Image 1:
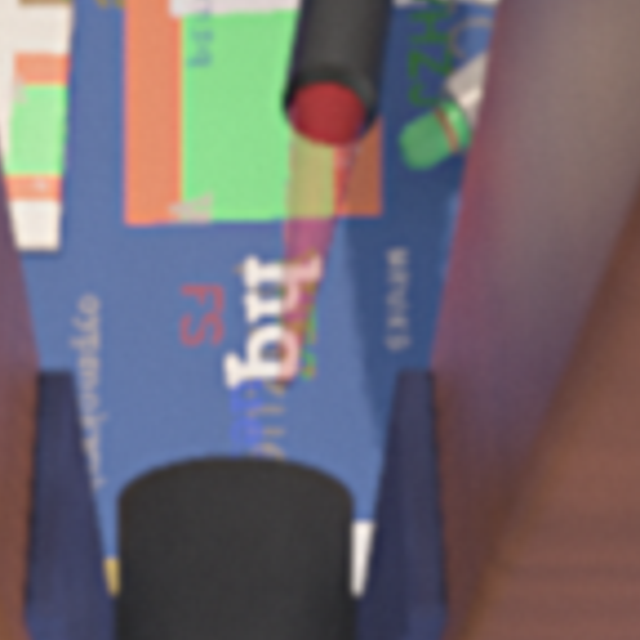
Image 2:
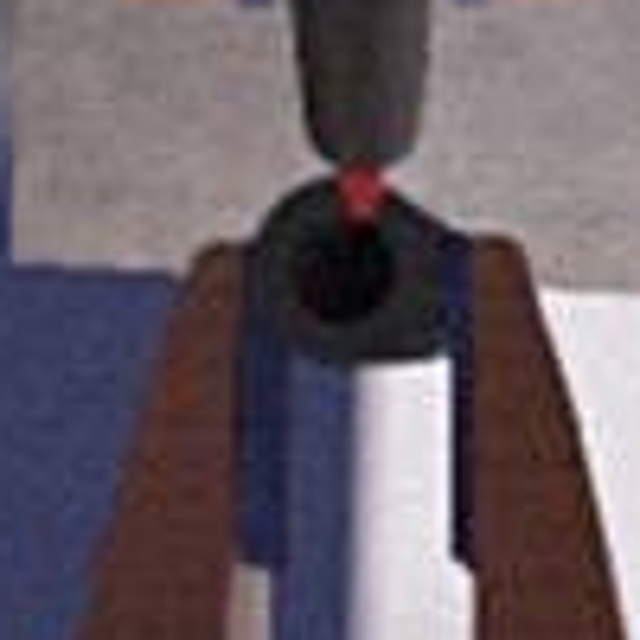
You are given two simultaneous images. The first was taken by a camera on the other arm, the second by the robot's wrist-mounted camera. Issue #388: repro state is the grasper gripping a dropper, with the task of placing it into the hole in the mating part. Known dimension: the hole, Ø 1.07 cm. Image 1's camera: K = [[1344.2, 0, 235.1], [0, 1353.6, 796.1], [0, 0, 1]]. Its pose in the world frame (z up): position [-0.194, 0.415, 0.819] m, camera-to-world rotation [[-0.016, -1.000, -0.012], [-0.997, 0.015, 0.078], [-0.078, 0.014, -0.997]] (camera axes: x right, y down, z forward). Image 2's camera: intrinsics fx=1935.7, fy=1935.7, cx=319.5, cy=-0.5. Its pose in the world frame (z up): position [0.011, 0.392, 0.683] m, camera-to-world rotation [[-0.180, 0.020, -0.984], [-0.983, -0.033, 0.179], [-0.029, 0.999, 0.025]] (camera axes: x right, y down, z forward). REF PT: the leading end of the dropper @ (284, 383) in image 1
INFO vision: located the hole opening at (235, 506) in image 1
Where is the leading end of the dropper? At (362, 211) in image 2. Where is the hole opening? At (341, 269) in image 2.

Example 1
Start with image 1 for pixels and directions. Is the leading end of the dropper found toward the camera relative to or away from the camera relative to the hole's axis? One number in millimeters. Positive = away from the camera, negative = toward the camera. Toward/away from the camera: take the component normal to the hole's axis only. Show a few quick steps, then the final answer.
Tip at (284, 383), hole at (235, 506)
Gap along the axis ≈ 12.7 mm
Pushed straight in, it lands at (285, 528)
Its miss has a component of 22.5 px away from the camera
Scale that way ≈ 4.94 px/mm
Offset = 22.5 / 4.94 = 4.6 mm
Final answer: 4.6
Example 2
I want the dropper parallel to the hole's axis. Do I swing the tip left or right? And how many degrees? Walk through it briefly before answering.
Tip at (284, 383)
30 mm back along its center line: (329, 108)
If it were straight, that would be at (281, 63)
The difference has a component of 49.0 px right
At about 11.25 px/mm, that's 49.0 / 11.25 = 4.4 mm
Its tail end leans asin(4.4 / 30) = 8° that way, so its tip points left
Final answer: right, 8°
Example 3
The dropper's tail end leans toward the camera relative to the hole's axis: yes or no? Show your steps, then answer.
Tip at (284, 383)
30 mm back along its center line: (329, 108)
If it were straight, that would be at (281, 63)
The difference has a component of 38.7 px away from the camera
At about 7.97 px/mm, that's 38.7 / 7.97 = 4.9 mm
Its tail end leans asin(4.9 / 30) = 9° that way, so its tip points toward the camera
Final answer: no
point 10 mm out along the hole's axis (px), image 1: (235, 386)
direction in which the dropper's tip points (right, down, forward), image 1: [-0.15, 0.93, -0.34]
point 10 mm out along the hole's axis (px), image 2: (324, 264)
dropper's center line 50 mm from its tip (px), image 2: (361, 32)
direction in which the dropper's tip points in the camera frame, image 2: [0.02, 0.34, 0.94]
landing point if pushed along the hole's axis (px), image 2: (382, 221)
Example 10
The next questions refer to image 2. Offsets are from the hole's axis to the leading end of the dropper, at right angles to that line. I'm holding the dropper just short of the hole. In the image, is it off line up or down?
up
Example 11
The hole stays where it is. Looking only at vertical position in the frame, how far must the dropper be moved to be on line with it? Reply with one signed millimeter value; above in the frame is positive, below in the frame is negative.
-4.5 mm
